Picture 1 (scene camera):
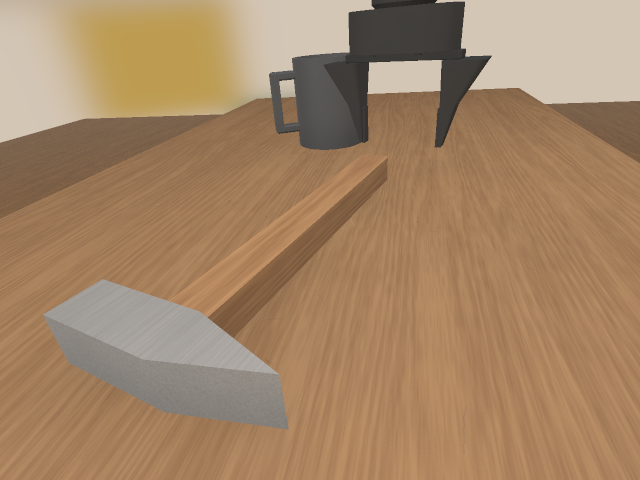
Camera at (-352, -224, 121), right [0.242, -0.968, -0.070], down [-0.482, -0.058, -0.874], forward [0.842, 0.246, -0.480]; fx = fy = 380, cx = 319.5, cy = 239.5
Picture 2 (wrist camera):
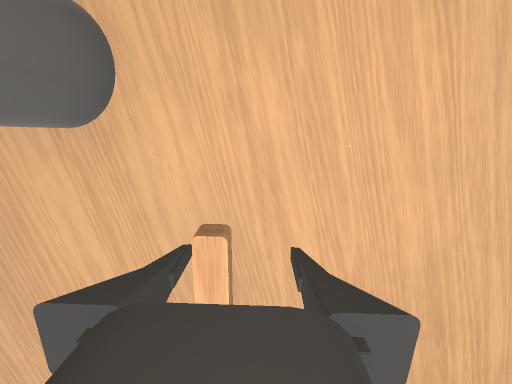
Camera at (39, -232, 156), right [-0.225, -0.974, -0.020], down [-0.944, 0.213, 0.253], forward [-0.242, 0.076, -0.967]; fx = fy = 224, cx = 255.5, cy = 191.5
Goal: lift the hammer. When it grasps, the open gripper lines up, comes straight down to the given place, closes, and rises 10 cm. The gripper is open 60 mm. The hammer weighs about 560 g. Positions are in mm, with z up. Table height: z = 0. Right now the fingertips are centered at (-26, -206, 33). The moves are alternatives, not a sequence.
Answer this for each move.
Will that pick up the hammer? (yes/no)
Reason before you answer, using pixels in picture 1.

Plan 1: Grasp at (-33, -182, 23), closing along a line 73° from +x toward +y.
Open fingertips: (339, 154) and (404, 160)
Their height above the table: 23 mm
Way in: clear.
Between the pads: nothing. They close 3 mm short of it.
Answer: no

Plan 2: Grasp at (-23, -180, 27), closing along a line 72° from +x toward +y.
Open fingertips: (340, 146) and (402, 152)
Their height above the table: 27 mm
Way in: clear.
Between the pads: nothing. They close 7 mm short of it.
Answer: no
